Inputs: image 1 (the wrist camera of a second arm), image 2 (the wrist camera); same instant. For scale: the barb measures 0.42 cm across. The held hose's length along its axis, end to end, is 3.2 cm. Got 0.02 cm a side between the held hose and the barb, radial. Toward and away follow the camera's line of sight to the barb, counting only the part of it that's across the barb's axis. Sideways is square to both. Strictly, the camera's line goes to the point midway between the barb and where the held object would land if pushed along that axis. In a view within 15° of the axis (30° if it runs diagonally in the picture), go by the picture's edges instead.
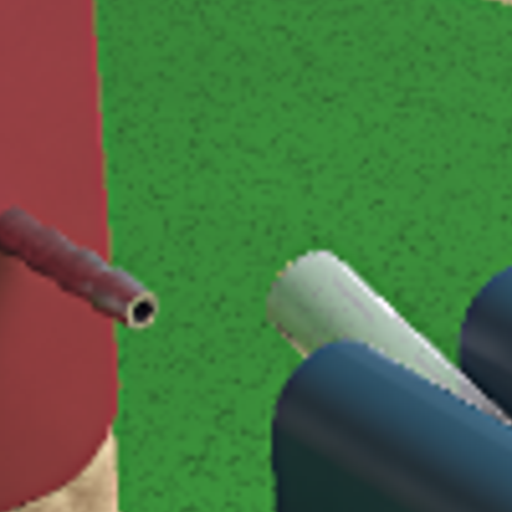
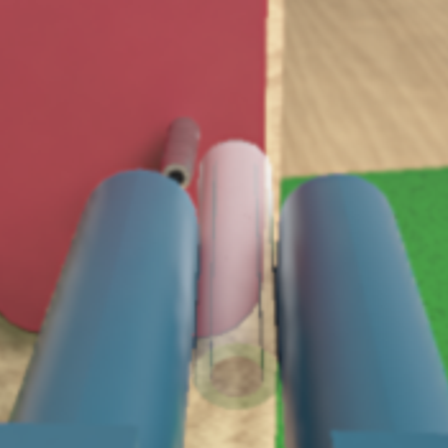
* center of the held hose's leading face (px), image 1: [299, 286]
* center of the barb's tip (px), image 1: [142, 310]
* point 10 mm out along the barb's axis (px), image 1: [215, 355]
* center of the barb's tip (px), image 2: [176, 177]
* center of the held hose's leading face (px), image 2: [235, 169]
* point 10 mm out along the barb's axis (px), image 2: [171, 205]
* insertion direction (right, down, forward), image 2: [0.04, -0.19, 0.98]
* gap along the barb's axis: 12.6 mm
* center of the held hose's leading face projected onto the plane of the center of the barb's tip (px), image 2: [235, 137]
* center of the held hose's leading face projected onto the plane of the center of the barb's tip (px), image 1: [205, 233]
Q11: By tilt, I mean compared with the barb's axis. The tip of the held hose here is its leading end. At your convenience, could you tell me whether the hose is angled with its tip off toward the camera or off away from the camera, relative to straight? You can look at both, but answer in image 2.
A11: Toward
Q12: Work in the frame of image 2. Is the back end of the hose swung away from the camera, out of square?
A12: Yes
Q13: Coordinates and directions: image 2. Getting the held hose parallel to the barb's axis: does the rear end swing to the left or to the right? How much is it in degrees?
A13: 2 degrees left
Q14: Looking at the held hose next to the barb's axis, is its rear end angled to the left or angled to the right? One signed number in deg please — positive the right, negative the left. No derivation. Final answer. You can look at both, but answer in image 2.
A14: +2
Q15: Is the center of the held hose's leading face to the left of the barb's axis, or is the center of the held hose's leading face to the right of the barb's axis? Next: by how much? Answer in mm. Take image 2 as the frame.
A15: 6.4 mm right
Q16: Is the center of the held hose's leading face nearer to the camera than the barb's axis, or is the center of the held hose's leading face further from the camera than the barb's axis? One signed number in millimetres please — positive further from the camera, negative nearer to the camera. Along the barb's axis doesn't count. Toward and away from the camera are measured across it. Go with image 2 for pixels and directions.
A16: -5.6
